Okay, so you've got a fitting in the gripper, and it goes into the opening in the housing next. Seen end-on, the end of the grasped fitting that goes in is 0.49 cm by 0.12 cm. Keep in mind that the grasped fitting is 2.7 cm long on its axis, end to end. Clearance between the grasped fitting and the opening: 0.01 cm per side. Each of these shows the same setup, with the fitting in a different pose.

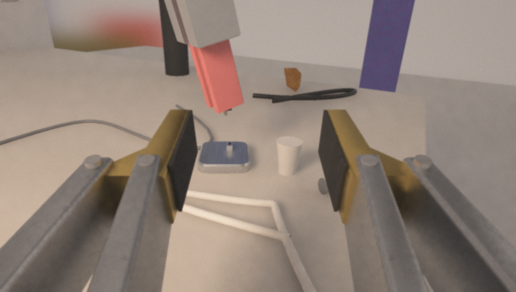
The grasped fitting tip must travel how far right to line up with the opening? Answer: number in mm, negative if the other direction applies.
3
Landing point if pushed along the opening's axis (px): [225, 145]

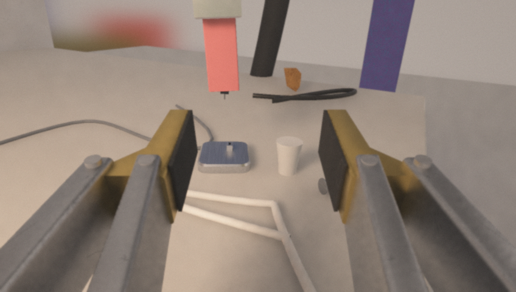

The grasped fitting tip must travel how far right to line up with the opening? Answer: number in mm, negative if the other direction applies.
4
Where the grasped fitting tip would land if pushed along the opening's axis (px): [224, 143]

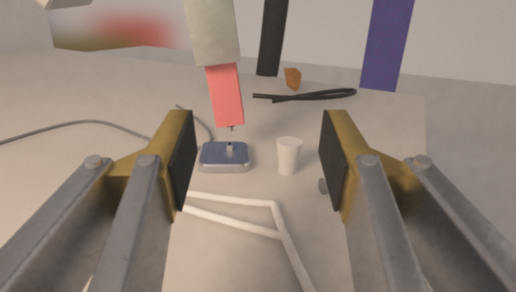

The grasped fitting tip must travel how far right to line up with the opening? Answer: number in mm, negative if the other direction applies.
-2
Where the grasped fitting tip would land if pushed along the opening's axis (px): [232, 142]
